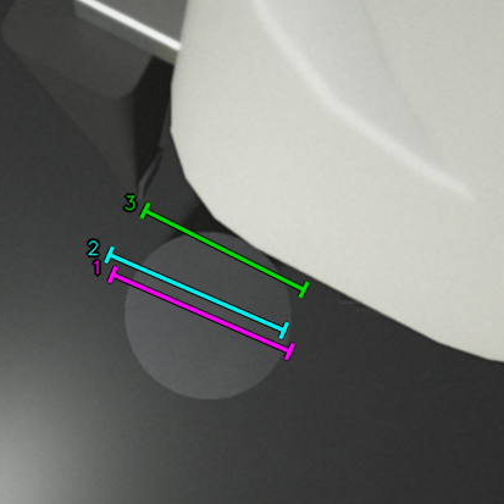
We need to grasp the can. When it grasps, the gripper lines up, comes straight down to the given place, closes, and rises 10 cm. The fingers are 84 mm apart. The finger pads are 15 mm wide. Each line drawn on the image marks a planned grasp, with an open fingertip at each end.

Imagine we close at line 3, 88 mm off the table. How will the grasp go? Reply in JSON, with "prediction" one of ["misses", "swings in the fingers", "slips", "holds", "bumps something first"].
{"prediction": "slips"}
